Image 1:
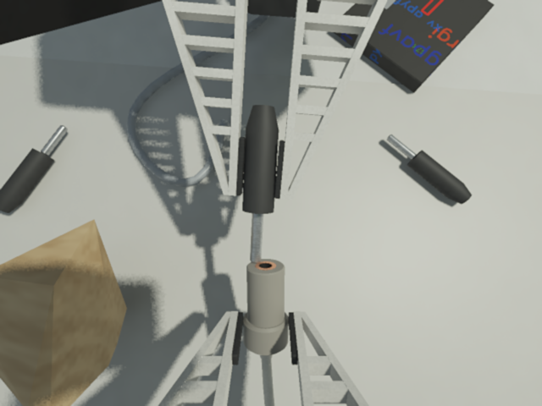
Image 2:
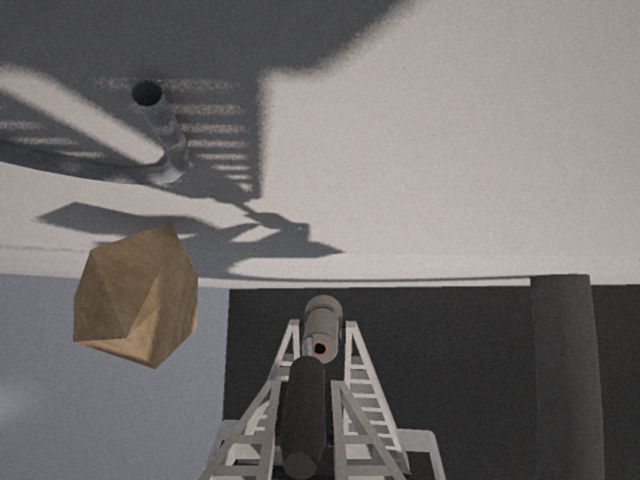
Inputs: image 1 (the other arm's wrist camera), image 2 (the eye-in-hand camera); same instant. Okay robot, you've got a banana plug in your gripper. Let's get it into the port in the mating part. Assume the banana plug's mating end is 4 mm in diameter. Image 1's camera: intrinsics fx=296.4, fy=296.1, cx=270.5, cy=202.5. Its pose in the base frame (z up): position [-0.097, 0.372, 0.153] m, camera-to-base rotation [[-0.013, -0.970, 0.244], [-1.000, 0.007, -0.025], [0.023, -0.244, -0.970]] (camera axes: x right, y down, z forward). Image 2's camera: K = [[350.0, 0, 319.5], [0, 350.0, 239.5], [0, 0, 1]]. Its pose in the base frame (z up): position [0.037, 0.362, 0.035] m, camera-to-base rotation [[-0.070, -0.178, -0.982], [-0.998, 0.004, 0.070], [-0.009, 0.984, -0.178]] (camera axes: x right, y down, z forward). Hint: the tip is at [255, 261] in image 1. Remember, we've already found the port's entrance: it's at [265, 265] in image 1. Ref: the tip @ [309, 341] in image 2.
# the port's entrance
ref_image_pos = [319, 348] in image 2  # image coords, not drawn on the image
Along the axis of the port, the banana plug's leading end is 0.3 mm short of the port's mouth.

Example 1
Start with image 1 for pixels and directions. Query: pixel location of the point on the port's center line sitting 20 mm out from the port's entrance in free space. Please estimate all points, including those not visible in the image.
[265, 208]

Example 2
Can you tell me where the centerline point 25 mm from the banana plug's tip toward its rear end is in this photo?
[259, 190]

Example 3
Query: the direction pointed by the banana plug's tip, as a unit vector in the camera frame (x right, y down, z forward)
[-0.06, 0.99, 0.16]

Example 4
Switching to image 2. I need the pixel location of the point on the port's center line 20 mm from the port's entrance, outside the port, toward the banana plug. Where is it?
[314, 386]

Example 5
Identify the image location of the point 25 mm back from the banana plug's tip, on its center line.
[306, 385]

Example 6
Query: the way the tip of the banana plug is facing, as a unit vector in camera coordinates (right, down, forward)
[0.01, -0.22, 0.97]

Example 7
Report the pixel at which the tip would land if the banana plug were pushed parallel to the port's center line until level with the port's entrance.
[309, 341]

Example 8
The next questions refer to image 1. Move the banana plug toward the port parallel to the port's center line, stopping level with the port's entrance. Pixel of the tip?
[255, 262]

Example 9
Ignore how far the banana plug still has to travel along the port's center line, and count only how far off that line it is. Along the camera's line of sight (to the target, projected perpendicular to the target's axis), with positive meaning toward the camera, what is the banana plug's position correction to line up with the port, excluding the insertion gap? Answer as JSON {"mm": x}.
{"mm": 3.0}

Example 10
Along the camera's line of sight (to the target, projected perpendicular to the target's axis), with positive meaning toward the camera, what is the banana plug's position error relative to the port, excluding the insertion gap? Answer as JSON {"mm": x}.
{"mm": -3.0}

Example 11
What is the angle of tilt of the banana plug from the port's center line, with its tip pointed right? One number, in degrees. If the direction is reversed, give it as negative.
-4

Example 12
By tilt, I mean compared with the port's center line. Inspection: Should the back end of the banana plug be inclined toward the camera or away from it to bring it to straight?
The back end should be inclined 3° toward the camera.

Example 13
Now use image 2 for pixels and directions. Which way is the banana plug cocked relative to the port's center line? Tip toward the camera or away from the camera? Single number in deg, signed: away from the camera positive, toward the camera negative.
3
